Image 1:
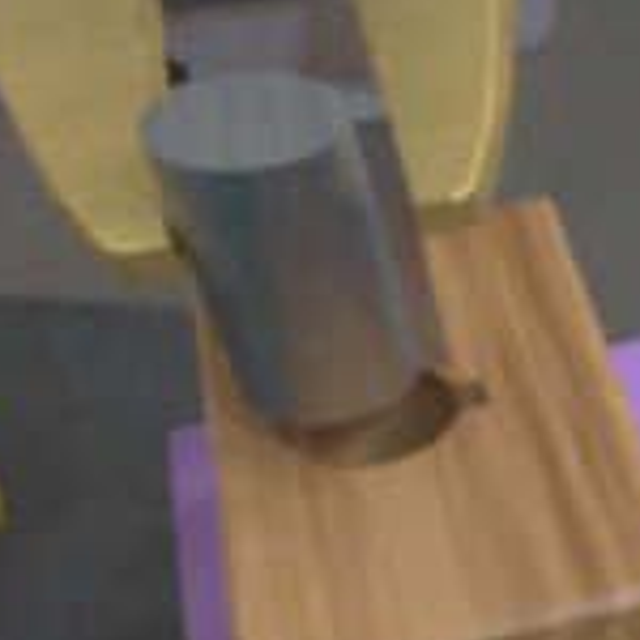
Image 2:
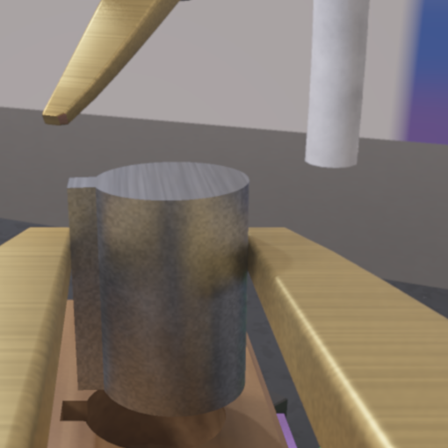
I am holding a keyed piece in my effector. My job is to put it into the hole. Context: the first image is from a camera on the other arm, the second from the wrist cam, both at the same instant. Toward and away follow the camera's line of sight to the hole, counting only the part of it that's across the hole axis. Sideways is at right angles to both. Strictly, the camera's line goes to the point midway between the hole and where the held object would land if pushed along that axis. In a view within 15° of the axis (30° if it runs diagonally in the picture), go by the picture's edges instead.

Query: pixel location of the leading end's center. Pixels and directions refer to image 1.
[329, 370]
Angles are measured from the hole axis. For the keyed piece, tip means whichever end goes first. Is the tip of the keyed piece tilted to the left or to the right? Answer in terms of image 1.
The tip is tilted to the left.
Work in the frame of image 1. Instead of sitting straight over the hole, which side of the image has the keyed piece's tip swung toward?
Left
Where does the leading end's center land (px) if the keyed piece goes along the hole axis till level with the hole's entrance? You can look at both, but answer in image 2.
[172, 414]
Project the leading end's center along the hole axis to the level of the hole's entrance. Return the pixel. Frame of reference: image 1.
[345, 413]
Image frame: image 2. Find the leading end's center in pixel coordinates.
[173, 378]
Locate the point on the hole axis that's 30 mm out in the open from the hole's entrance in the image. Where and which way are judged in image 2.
[157, 248]
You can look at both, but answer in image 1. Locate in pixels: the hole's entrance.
[368, 413]
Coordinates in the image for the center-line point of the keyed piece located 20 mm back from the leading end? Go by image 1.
[284, 235]
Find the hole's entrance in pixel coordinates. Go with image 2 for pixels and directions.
[154, 410]
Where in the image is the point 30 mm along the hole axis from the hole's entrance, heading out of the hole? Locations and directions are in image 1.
[296, 214]
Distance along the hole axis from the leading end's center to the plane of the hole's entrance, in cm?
0.71 cm
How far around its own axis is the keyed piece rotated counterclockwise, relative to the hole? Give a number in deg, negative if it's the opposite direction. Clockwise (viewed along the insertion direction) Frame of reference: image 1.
0
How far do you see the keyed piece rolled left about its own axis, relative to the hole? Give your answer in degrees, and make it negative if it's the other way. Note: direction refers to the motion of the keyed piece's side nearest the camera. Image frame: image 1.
0
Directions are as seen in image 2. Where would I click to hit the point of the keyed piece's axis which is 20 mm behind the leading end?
[171, 268]
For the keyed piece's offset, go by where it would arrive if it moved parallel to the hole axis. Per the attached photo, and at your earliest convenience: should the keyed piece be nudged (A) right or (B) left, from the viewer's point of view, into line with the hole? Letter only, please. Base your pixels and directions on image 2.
B
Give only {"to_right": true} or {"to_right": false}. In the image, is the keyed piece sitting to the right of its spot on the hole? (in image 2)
{"to_right": true}
